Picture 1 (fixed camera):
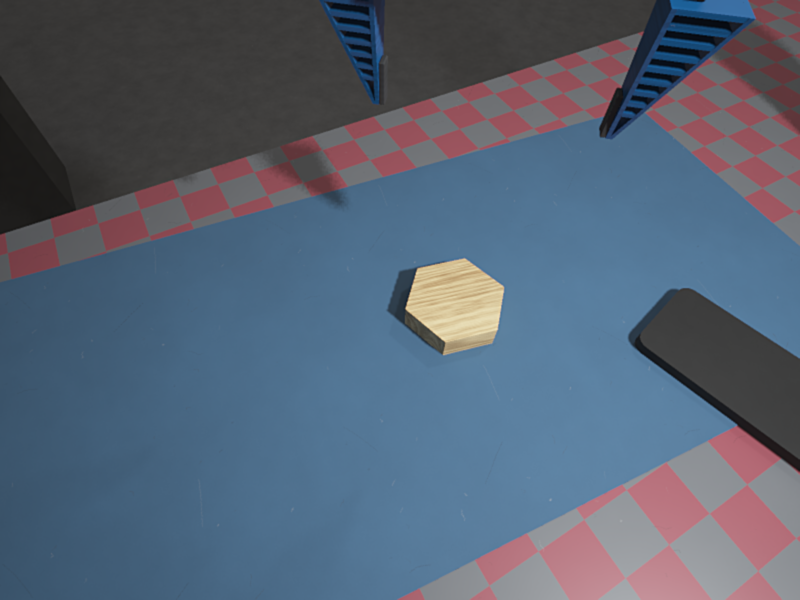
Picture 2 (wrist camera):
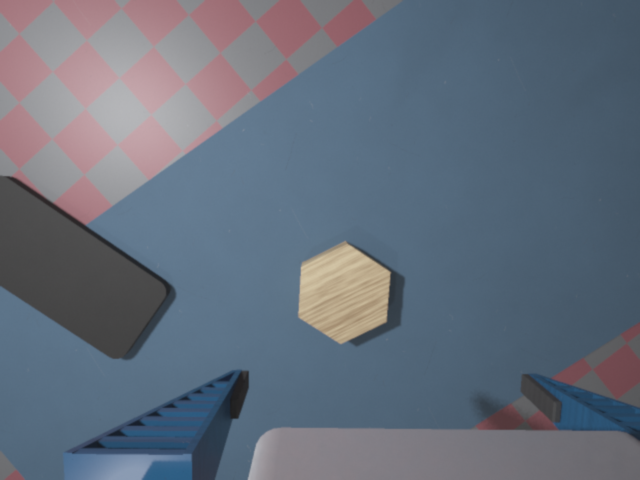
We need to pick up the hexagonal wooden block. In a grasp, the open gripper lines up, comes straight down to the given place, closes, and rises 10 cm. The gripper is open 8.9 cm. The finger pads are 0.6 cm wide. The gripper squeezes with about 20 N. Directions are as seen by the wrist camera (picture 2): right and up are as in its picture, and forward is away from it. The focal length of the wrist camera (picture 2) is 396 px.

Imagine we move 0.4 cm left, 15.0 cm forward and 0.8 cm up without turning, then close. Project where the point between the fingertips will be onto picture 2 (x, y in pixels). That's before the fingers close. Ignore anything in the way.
[344, 294]

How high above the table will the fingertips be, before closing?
1.5 cm

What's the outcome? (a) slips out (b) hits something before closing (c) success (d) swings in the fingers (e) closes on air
c
